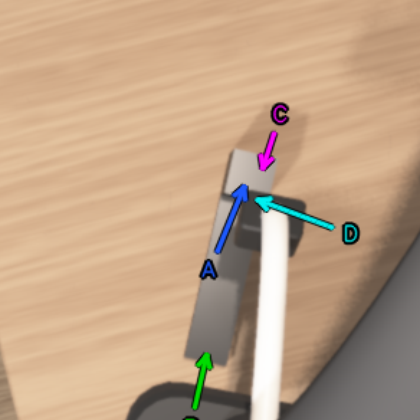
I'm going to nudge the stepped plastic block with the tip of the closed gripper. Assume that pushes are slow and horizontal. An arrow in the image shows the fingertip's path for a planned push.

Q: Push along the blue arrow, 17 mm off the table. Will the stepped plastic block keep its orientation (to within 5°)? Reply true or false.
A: true
